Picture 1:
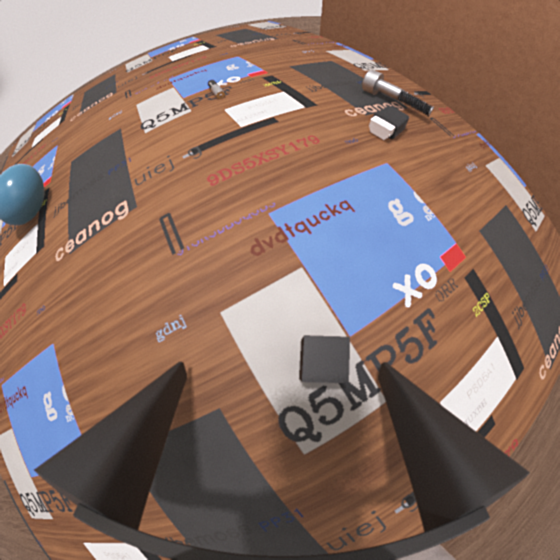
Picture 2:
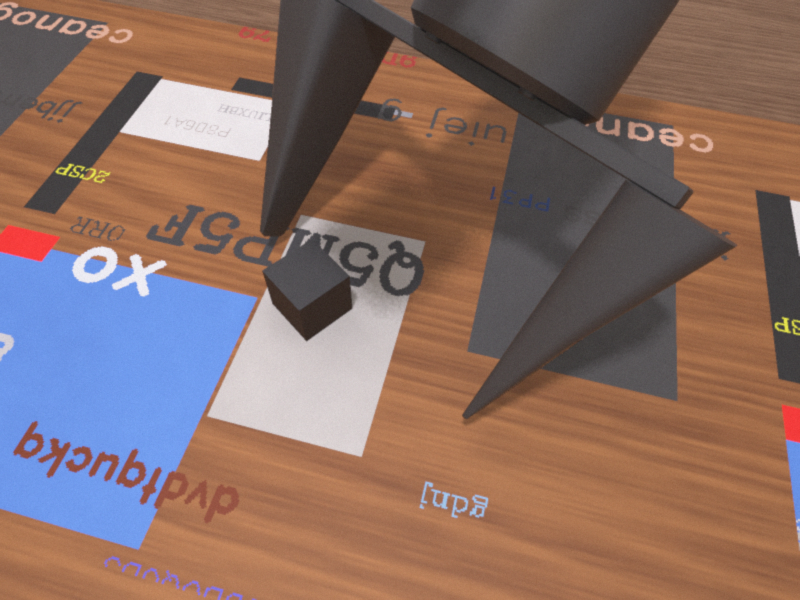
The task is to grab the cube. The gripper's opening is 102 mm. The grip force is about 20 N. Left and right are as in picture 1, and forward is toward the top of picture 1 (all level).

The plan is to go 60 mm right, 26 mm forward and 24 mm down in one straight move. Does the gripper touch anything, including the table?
Yes
